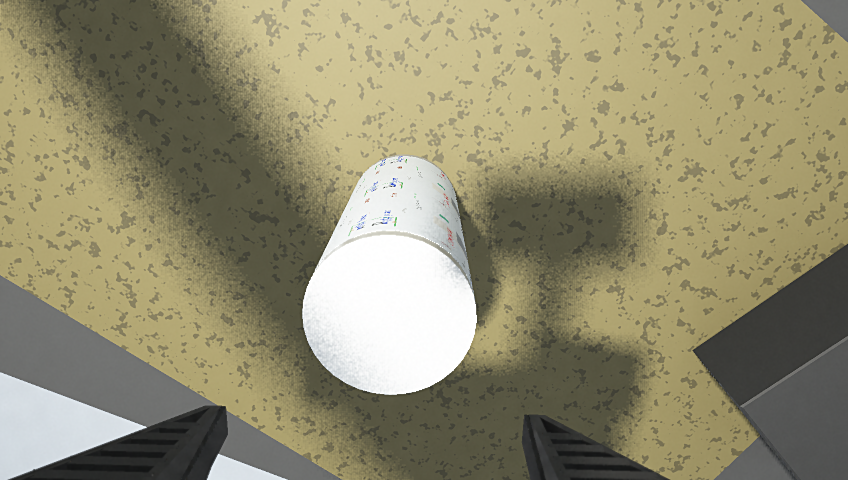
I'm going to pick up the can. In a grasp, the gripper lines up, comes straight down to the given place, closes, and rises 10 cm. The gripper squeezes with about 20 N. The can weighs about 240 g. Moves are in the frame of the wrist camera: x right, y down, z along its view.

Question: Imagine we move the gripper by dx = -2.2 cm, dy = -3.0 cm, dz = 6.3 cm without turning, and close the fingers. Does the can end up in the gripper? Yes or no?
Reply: No

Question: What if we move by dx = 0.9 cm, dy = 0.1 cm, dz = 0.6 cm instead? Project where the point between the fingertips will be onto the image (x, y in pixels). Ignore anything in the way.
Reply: (412, 420)

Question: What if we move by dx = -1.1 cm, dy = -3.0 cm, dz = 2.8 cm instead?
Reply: (344, 292)

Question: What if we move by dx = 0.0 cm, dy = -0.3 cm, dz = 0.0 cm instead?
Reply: (375, 413)
